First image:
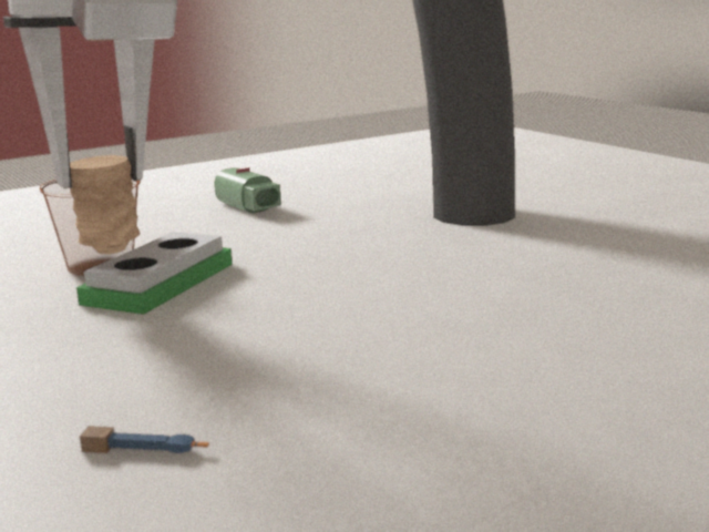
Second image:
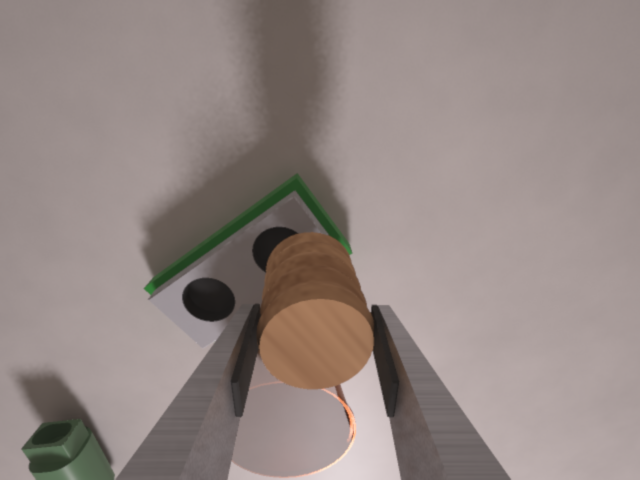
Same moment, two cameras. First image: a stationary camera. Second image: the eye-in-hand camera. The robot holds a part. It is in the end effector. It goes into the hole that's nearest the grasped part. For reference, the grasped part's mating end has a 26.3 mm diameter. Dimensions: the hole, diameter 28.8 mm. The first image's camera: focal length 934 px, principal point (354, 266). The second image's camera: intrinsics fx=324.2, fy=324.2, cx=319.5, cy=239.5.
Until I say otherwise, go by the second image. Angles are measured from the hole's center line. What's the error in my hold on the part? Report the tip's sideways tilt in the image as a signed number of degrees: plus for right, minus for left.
-2°
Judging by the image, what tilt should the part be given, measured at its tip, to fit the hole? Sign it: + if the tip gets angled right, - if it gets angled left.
2°
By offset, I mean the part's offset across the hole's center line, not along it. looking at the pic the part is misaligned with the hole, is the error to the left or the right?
to the right
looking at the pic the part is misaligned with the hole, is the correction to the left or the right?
to the left
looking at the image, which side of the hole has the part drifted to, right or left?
right
